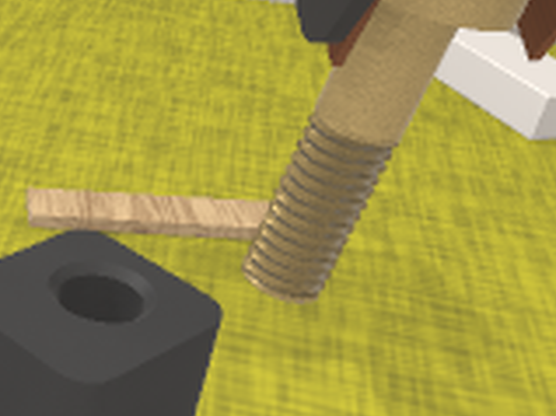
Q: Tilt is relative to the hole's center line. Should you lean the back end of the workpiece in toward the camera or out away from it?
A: toward

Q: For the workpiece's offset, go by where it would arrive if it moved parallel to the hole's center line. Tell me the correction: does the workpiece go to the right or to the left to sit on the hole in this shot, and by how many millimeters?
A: To the left, 31.5 millimeters

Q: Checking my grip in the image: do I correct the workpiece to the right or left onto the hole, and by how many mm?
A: Left, 31.5 mm

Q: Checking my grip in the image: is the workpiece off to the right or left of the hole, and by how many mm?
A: Right, 31.5 mm

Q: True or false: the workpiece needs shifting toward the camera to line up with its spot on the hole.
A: True

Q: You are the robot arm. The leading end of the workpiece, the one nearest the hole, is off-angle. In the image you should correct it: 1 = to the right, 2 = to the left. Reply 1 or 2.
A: 1

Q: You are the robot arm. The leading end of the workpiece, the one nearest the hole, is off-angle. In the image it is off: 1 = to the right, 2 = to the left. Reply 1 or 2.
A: 2
